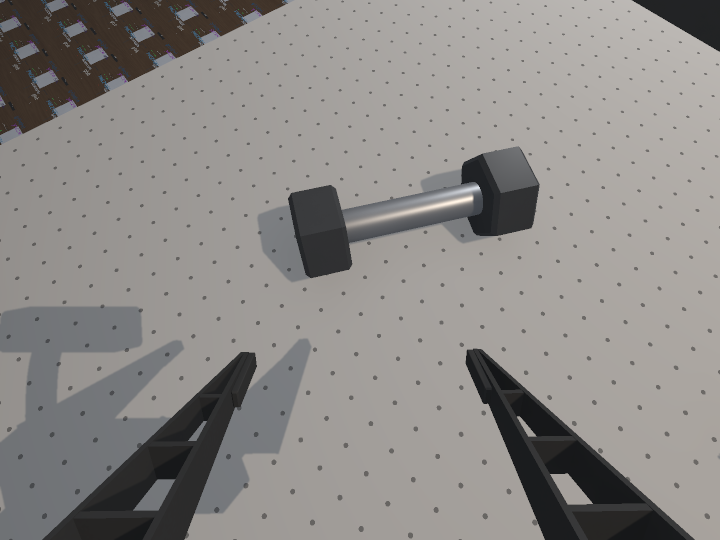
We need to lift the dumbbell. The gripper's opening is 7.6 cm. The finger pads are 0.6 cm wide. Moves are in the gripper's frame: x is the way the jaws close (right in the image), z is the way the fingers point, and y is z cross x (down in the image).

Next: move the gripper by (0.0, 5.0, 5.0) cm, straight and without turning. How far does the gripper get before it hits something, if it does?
All the way

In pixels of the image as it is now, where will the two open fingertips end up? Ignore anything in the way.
(289, 384) and (433, 382)

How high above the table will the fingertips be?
5.7 cm

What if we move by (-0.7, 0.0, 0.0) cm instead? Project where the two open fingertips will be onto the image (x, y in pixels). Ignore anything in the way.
(238, 359) and (447, 356)

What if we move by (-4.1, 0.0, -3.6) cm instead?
(75, 436) and (349, 432)

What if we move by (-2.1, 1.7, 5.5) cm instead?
(244, 325) and (393, 323)

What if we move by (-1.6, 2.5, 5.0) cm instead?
(253, 343) and (403, 341)

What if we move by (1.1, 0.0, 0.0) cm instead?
(287, 358) and (496, 355)

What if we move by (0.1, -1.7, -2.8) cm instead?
(229, 365) and (499, 361)

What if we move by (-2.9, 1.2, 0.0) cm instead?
(182, 386) and (385, 383)

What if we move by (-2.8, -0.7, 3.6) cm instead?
(210, 298) and (382, 296)
